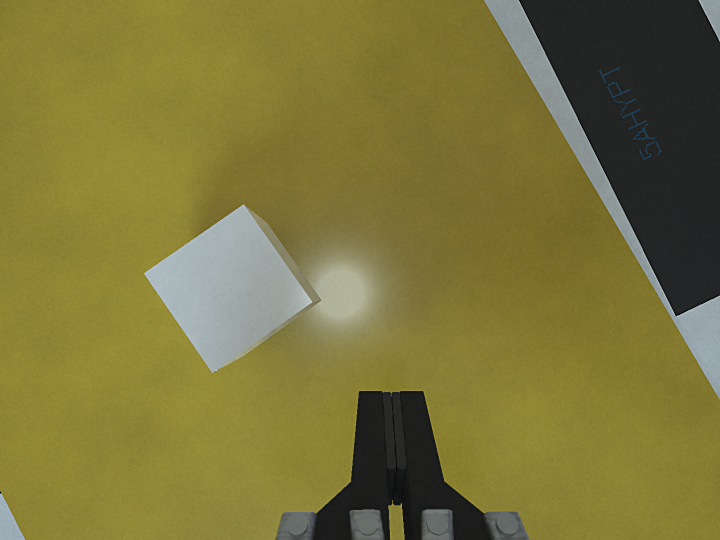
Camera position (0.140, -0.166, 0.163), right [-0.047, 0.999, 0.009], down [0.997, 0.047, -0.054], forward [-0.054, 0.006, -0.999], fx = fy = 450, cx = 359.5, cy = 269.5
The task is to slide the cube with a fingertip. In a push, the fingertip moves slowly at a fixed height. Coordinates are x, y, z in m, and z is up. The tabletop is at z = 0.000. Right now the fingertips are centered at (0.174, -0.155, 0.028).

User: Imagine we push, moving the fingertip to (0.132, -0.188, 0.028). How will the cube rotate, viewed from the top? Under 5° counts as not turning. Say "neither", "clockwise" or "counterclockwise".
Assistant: counterclockwise

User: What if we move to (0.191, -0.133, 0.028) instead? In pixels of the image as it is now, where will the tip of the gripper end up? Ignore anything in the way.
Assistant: (460, 474)

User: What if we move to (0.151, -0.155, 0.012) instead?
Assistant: (388, 329)

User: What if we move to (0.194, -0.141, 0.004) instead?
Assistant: (420, 453)

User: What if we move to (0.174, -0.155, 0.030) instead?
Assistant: (390, 414)
